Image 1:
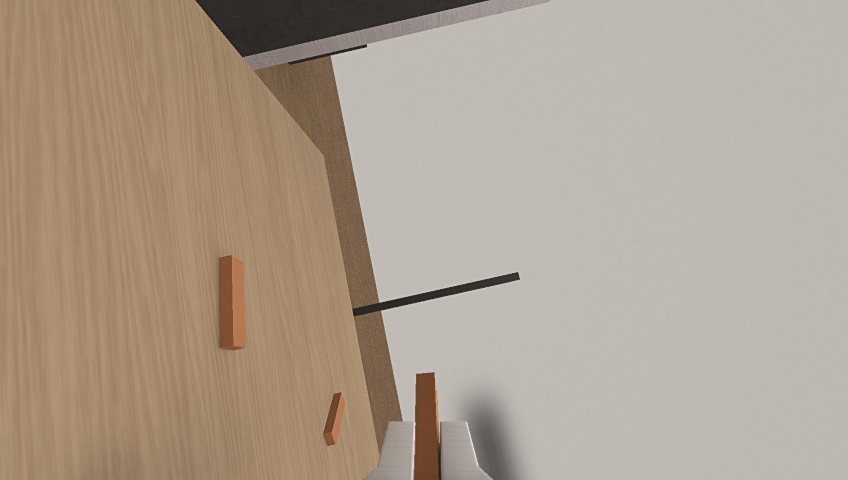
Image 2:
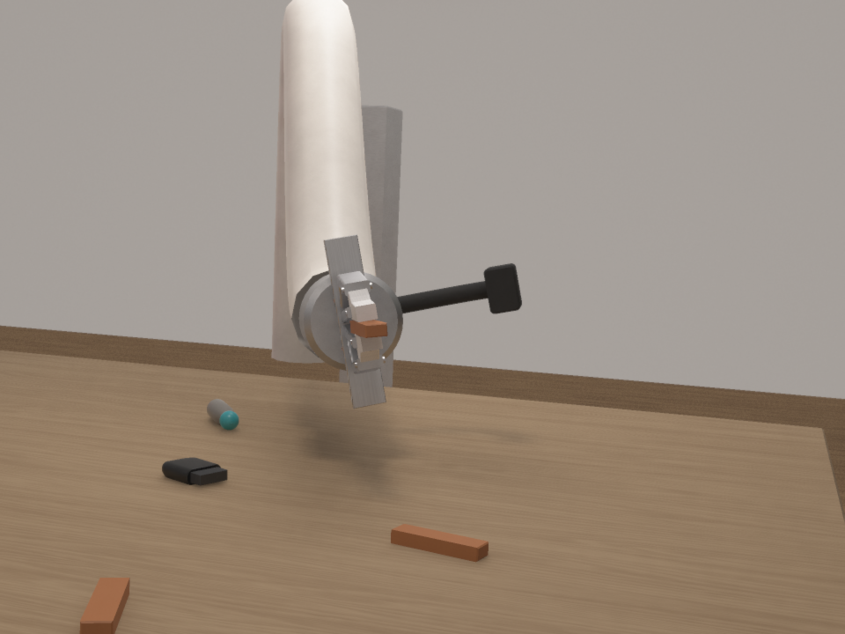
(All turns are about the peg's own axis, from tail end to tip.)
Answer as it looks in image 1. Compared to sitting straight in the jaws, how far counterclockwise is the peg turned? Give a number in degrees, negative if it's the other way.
+5.5
